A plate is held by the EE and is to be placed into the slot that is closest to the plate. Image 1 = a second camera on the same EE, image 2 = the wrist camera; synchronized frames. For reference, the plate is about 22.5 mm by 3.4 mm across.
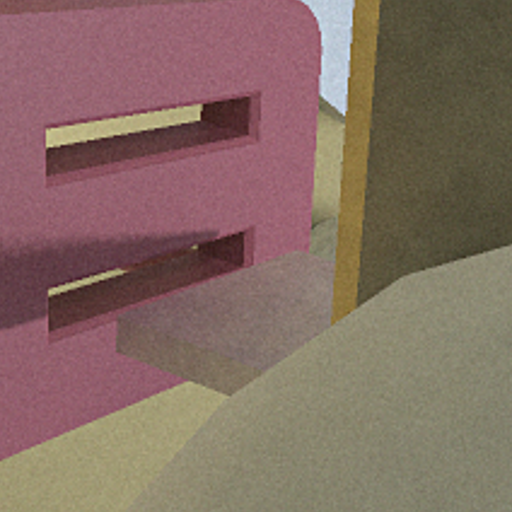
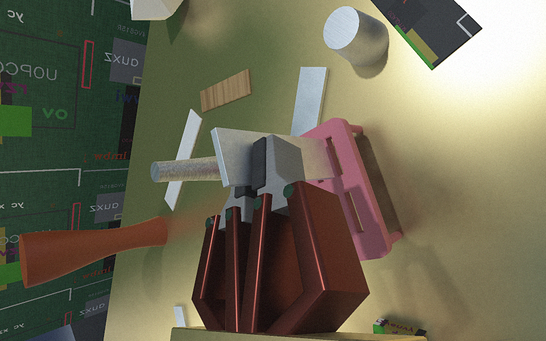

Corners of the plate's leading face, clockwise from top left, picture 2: (318, 141), (322, 139), (335, 177), (329, 179)
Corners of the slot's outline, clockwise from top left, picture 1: (54, 292), (250, 232), (248, 269), (54, 334)
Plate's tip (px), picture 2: (326, 159)
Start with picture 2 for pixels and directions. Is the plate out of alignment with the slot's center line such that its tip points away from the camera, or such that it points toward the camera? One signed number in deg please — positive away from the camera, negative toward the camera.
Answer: 1
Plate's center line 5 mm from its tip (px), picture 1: (257, 312)
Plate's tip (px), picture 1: (212, 295)
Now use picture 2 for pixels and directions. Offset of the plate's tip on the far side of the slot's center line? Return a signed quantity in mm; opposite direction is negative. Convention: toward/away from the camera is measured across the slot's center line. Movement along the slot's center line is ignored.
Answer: 0.5
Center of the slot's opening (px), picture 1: (160, 279)
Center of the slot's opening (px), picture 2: (334, 156)
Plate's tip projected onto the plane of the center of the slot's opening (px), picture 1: (149, 273)
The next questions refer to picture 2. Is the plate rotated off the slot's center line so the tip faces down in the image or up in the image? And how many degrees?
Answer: Down, 2 degrees
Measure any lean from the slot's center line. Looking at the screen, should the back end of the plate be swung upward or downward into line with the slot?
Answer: downward
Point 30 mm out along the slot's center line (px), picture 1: (428, 375)
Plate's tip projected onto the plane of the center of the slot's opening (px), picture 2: (333, 158)
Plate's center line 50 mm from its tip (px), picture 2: (264, 157)
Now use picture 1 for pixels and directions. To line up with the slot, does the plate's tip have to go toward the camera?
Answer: No
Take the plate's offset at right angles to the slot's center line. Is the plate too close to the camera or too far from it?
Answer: Too close
